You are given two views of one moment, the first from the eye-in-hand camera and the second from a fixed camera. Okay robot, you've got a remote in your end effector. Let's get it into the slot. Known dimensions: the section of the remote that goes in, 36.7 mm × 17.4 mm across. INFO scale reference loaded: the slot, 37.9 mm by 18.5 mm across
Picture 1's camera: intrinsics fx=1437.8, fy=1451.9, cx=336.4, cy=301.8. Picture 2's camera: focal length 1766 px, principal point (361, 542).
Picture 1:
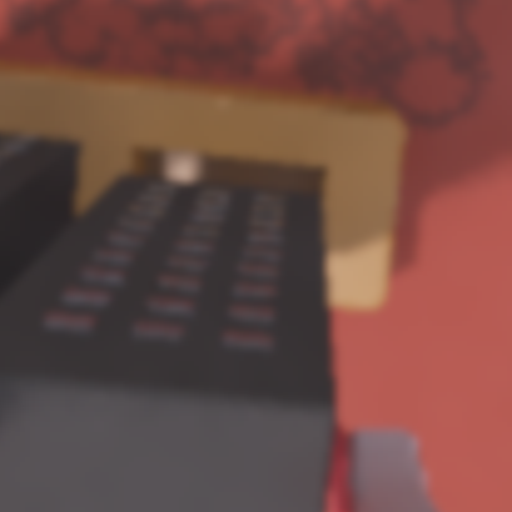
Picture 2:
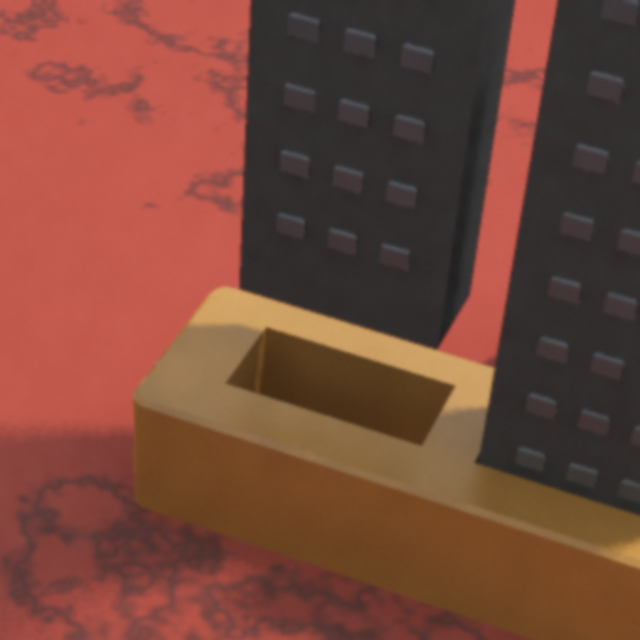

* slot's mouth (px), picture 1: (226, 204)
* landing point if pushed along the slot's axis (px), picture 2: (347, 378)

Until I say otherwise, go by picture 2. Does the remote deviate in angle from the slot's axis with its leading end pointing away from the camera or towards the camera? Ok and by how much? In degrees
0 degrees

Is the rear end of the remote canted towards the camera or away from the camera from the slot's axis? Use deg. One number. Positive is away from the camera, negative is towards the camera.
0
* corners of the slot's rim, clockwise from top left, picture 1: (132, 145), (328, 166), (318, 261), (124, 241)
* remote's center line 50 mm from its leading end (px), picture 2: (380, 35)
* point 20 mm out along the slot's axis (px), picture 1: (220, 221)
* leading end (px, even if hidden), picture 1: (217, 230)

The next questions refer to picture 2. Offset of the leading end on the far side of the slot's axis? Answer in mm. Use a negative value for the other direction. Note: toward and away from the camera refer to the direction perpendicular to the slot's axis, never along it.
1.8

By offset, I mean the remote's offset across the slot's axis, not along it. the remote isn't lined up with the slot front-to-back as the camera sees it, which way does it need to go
forward, toward the camera

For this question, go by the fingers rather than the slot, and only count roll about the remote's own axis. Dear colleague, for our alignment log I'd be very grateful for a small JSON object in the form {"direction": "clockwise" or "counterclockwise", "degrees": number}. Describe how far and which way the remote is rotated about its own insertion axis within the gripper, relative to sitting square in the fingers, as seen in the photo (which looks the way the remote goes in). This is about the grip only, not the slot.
{"direction": "clockwise", "degrees": 5}

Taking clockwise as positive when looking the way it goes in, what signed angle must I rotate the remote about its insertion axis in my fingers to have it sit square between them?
-5°
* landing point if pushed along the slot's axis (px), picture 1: (223, 214)
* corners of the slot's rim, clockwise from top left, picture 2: (266, 326), (456, 385), (421, 446), (224, 383)
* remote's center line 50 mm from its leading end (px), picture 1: (197, 289)
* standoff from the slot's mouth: 18.9 mm
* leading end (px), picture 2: (355, 295)
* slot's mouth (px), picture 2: (341, 384)
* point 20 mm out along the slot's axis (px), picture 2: (349, 295)
